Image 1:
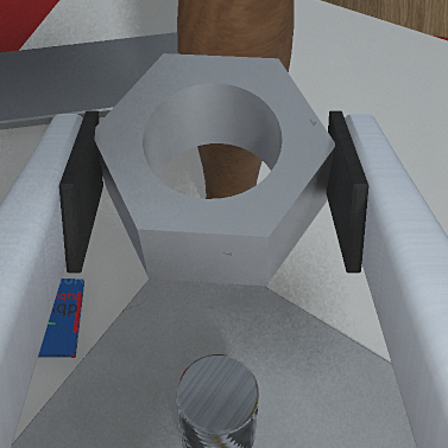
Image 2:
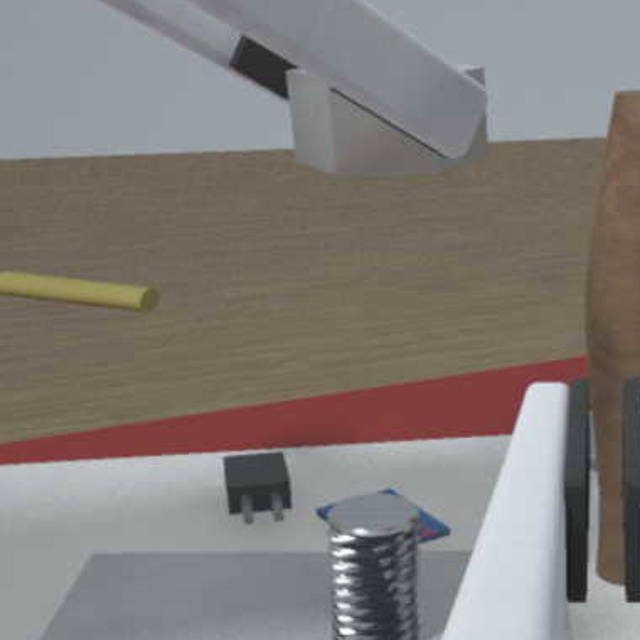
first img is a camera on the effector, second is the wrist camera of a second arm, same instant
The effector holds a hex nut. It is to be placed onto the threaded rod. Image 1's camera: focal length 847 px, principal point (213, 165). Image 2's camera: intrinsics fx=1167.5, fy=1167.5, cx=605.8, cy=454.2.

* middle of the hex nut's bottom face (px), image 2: (393, 160)
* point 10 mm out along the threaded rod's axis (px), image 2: (372, 468)
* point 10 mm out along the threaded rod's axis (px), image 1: (218, 376)
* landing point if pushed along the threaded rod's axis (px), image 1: (215, 363)
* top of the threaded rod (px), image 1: (217, 392)
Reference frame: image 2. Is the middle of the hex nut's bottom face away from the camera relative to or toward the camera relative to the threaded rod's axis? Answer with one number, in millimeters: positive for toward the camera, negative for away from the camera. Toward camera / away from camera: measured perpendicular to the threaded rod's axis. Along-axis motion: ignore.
-4.1
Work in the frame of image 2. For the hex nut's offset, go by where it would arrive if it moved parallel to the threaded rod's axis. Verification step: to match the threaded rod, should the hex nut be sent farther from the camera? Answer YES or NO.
NO
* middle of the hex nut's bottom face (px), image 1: (215, 195)
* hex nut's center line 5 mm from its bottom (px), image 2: (390, 134)
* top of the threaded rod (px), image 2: (373, 511)
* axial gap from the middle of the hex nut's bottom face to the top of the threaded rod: 73.6 mm
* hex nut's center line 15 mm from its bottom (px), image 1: (212, 145)
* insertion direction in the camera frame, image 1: [0.00, 0.57, 0.82]
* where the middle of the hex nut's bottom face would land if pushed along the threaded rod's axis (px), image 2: (399, 502)
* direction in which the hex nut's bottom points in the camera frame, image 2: [0.01, 0.92, 0.40]
